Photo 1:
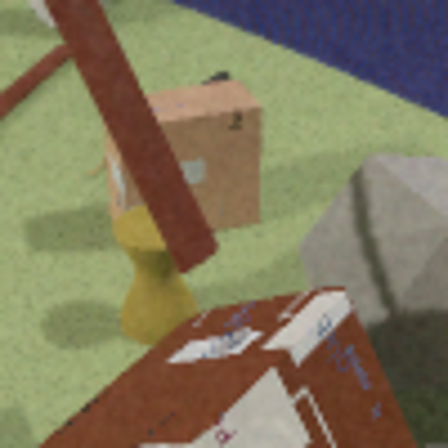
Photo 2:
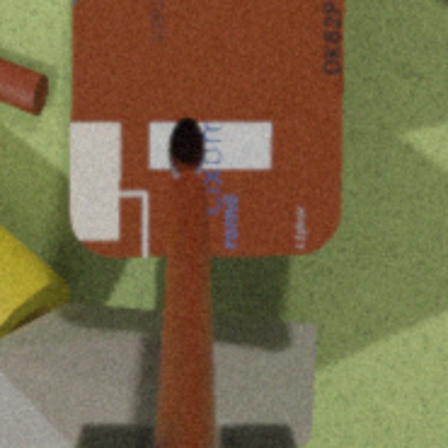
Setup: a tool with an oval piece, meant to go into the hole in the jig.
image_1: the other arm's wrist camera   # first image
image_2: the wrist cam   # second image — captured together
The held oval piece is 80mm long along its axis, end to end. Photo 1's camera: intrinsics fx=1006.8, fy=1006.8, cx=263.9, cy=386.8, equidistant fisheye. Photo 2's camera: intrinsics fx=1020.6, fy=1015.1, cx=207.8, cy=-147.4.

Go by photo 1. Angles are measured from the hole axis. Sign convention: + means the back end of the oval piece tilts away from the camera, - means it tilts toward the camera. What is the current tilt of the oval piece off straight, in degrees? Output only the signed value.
-2
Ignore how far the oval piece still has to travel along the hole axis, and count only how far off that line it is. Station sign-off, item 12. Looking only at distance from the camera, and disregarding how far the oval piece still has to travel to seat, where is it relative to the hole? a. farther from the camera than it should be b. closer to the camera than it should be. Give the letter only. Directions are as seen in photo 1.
a
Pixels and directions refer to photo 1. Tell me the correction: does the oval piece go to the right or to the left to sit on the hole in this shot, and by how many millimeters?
To the left, 2 millimeters
